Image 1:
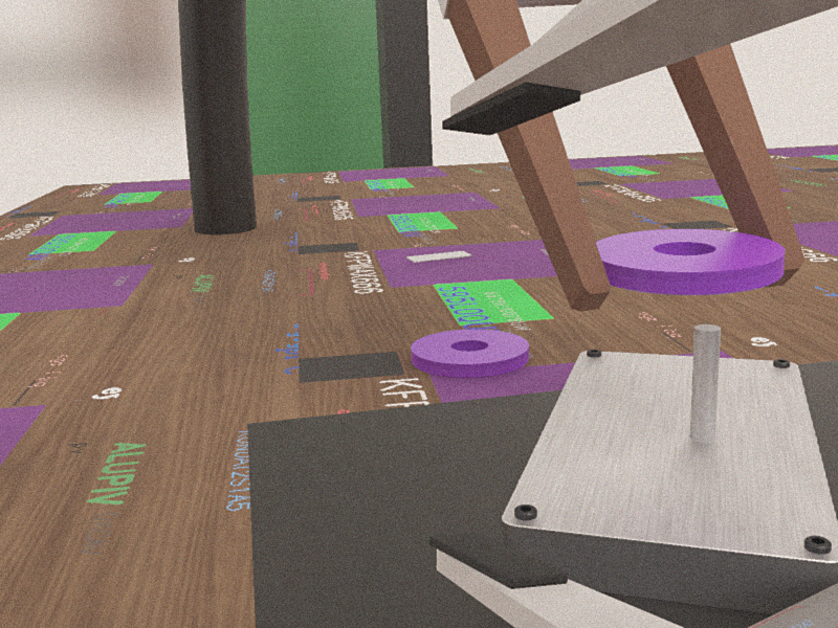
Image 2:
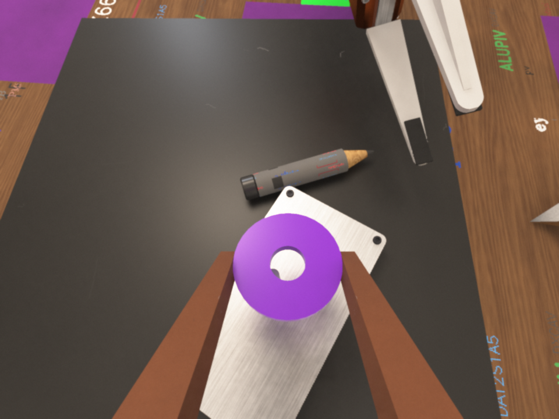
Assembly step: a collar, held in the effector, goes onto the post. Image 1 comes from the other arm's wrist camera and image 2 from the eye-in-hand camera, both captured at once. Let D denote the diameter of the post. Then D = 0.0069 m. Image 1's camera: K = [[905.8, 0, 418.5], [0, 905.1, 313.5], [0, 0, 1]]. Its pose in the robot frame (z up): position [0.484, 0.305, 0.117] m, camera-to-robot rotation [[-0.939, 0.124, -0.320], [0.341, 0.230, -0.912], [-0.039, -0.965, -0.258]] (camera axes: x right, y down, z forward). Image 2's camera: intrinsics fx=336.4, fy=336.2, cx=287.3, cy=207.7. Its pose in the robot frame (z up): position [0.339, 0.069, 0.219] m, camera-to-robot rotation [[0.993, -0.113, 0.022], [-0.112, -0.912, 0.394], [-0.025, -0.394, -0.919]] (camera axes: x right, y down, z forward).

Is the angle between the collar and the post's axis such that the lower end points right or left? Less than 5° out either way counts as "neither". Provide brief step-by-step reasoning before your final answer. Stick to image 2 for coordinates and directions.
Lower end at (287, 266)
10 mm back along its center line: (287, 260)
If it were straight, that would be at (287, 260)
The difference has a component of 0.6 px right
At about 2.28 px/mm, that's 0.6 / 2.28 = 0.3 mm
Its top leans asin(0.3 / 10) = 2° that way, so its lower end points left
=> neither
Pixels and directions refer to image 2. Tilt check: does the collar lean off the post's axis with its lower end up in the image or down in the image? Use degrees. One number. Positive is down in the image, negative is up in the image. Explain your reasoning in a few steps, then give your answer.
Lower end at (287, 266)
10 mm back along its center line: (287, 260)
If it were straight, that would be at (287, 260)
The difference has a component of 0.6 px up in the image
At about 2.23 px/mm, that's 0.6 / 2.23 = 0.3 mm
Its top leans asin(0.3 / 10) = 2° that way, so its lower end points down in the image
=> 2
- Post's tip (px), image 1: (707, 327)
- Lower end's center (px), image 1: (683, 270)
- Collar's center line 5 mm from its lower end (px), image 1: (684, 251)
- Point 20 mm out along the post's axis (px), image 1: (710, 256)
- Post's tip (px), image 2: (272, 275)
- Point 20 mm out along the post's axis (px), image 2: (269, 265)
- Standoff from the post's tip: 17.0 mm
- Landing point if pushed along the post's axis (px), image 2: (288, 274)
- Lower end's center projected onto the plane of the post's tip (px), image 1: (681, 331)
